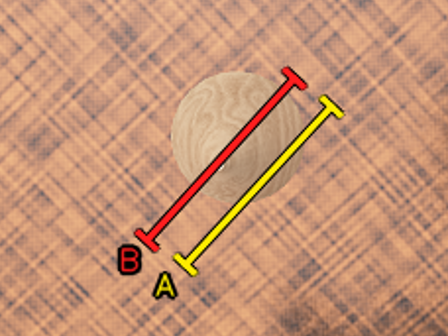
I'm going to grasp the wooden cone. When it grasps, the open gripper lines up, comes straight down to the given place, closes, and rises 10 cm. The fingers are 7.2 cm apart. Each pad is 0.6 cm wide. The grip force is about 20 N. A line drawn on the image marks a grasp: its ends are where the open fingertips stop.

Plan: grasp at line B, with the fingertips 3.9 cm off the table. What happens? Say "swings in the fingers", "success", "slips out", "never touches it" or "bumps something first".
success
